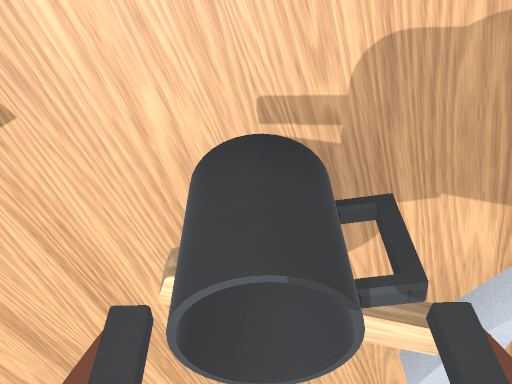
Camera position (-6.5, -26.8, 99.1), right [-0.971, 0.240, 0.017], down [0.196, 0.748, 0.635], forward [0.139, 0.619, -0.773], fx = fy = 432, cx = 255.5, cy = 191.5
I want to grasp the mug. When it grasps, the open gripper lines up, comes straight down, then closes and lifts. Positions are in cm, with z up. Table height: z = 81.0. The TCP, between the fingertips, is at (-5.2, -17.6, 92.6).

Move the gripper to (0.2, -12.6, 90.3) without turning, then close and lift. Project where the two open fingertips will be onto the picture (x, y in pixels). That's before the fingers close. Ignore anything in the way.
(80, 358) and (264, 356)

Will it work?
No

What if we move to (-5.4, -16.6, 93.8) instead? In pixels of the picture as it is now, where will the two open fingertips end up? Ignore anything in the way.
(168, 376) and (451, 373)
